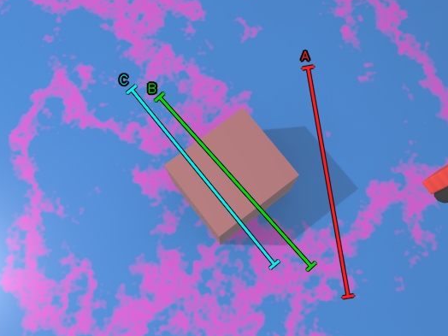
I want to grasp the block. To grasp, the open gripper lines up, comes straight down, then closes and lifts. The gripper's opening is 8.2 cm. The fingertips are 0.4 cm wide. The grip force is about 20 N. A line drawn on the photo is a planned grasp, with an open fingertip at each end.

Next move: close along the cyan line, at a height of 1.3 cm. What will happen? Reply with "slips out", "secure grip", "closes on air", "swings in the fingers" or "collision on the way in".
secure grip
